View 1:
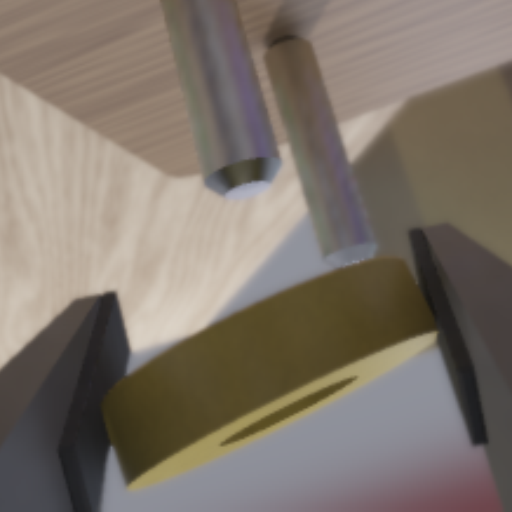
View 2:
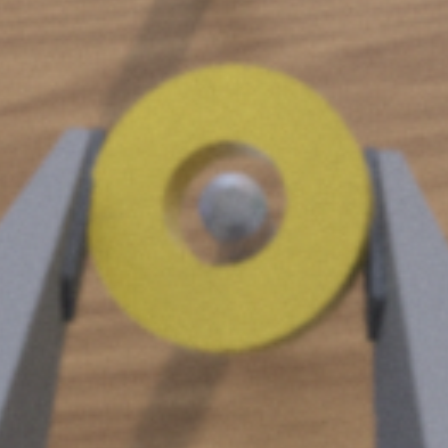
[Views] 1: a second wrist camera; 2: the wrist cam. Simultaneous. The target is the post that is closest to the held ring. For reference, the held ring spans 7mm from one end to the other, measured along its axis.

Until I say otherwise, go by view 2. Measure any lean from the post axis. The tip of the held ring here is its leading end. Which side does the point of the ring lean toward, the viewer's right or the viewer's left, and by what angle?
The viewer's right, 8.7°
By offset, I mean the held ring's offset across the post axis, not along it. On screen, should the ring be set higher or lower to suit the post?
higher
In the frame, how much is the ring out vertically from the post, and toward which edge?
3.1 mm, toward the bottom edge
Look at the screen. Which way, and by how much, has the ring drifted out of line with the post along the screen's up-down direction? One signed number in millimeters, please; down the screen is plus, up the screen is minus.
+3.1 mm
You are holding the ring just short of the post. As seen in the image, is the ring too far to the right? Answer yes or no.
Yes
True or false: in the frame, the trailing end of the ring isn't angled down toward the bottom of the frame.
True
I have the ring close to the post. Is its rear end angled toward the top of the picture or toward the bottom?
Top
